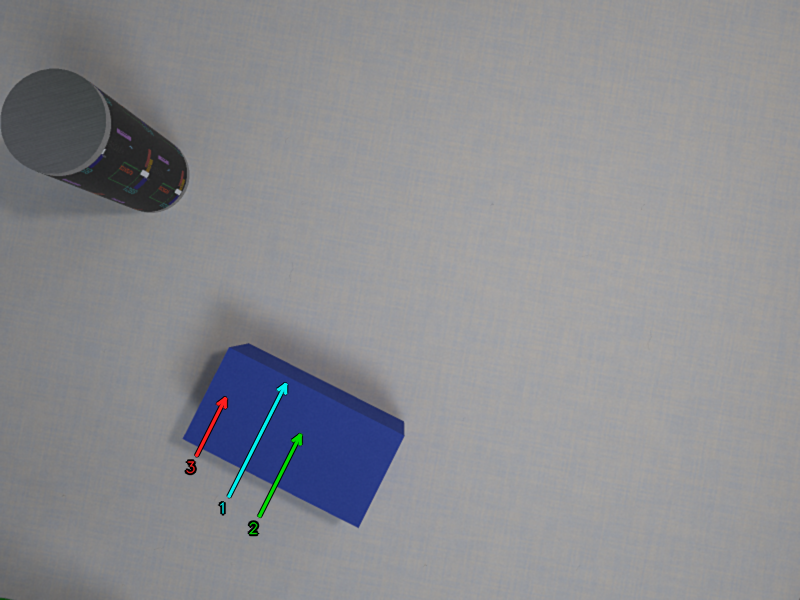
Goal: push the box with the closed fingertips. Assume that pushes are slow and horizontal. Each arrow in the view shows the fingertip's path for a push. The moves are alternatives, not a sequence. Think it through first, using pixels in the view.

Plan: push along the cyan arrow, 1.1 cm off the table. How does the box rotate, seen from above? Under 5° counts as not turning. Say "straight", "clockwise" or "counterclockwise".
Center of mass: [300, 429]
Path: [229, 496] to [285, 384]
Looking along the push, its line passes 2.9 cm left of the center of mass.
Pushing on the left turns it clockwise.
Answer: clockwise

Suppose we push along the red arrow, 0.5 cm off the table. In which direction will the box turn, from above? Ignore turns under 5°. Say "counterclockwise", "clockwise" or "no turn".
Center of mass: [300, 429]
Path: [196, 455] to [225, 398]
Looking along the push, its line passes 7.0 cm left of the center of mass.
Pushing on the left turns it clockwise.
Answer: clockwise
